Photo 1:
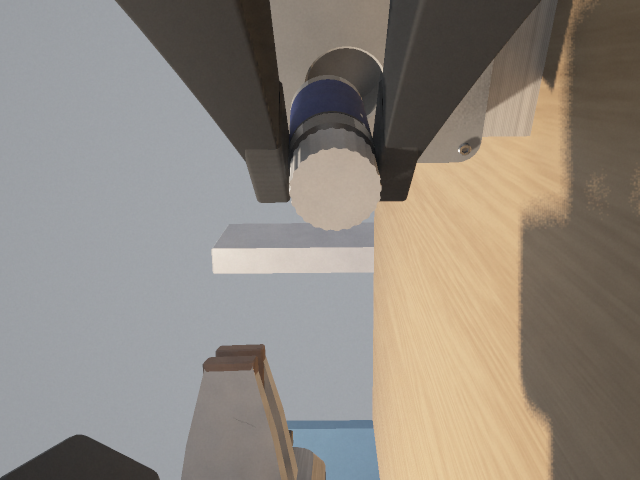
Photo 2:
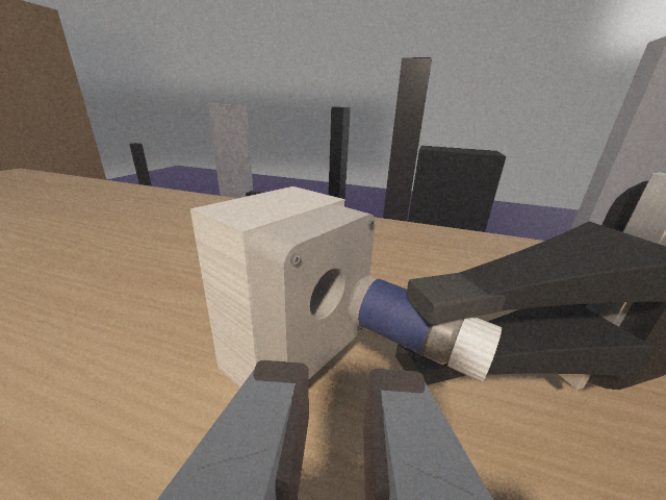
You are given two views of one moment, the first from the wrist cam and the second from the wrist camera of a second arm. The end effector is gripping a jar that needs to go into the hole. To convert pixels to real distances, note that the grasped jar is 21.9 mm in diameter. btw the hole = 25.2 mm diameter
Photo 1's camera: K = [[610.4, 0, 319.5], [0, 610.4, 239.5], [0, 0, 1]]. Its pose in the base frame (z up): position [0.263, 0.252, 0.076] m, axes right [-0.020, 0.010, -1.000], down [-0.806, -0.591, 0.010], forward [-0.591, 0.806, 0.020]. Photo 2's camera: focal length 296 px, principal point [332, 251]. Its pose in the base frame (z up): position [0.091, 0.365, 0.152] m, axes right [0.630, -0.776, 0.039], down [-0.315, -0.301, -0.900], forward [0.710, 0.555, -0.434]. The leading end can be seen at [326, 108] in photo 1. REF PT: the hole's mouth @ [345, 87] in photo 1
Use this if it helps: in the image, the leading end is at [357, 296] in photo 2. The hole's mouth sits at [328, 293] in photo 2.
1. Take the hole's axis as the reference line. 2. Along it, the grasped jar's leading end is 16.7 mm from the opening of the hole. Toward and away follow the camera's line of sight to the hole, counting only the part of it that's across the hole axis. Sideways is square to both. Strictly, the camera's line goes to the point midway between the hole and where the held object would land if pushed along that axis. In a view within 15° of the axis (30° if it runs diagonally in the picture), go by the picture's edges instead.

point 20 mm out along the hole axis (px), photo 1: [347, 113]
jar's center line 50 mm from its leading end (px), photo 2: [475, 347]
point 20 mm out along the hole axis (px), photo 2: [362, 310]
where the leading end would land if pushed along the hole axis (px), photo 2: [329, 283]
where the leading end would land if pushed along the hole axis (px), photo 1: [327, 87]

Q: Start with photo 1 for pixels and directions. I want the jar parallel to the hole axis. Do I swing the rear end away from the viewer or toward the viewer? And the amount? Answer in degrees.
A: away, 5 deg

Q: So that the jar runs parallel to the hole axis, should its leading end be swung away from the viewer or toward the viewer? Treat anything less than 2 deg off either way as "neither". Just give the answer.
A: toward

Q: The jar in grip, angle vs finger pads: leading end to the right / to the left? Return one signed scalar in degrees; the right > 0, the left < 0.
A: -2

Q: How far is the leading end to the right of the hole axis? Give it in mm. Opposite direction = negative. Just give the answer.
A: -6.1

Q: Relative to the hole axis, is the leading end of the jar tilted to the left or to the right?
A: left

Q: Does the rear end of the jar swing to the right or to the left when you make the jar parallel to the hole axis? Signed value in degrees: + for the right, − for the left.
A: -2

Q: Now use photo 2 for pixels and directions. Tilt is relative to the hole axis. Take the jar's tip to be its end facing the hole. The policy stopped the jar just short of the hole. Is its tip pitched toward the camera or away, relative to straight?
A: Its tip is pitched toward the camera.

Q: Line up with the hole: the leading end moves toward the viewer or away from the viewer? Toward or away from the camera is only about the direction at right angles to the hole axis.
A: away

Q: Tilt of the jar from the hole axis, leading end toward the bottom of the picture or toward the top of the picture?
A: down
